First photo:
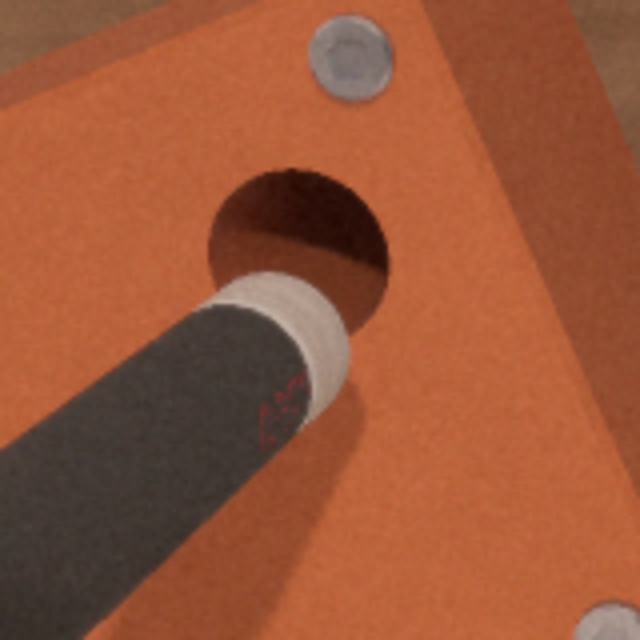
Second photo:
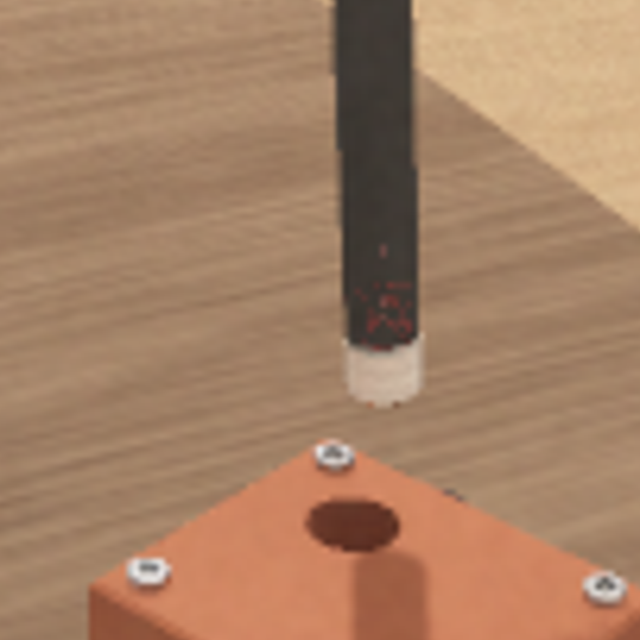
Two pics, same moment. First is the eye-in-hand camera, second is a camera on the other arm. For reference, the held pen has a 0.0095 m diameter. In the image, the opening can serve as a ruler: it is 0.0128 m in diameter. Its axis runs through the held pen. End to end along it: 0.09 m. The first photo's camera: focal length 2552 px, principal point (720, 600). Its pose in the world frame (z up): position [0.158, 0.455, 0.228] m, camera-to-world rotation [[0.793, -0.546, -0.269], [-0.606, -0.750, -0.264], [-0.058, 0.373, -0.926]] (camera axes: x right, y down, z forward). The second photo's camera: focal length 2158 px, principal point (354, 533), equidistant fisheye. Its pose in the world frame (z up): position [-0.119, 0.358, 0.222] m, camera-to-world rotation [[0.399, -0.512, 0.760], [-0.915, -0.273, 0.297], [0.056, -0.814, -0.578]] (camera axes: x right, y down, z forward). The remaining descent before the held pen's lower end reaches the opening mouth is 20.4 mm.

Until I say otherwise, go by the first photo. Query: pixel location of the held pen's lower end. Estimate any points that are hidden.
(279, 343)
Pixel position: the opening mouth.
(298, 259)
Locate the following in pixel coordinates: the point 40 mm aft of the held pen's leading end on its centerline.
(23, 557)
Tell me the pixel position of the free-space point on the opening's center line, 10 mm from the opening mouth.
(266, 297)
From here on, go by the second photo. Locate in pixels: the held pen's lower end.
(384, 390)
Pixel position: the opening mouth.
(353, 524)
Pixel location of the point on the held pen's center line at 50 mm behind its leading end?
(373, 35)
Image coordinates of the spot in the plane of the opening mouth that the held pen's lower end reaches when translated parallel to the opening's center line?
(374, 518)
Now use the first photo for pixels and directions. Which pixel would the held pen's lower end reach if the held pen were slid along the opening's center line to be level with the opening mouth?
(343, 261)
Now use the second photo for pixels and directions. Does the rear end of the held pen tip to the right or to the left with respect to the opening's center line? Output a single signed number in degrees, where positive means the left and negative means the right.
+5
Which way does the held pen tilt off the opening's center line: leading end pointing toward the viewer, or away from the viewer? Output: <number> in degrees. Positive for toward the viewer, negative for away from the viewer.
-1
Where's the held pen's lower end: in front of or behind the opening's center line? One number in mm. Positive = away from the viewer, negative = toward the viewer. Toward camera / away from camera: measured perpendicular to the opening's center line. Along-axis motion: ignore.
+2
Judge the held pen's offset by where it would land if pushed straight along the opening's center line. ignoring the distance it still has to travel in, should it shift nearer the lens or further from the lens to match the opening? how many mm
nearer the lens, 2 mm
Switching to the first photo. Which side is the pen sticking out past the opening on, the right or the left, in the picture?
right
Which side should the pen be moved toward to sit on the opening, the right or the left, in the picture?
left
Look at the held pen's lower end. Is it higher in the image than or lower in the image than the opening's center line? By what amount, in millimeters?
0 mm
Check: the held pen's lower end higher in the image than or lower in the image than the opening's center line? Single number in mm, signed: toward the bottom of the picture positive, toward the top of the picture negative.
0
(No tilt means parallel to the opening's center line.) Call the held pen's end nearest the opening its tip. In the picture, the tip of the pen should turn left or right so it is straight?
left
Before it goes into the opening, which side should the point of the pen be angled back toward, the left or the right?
It should be angled back toward the left.
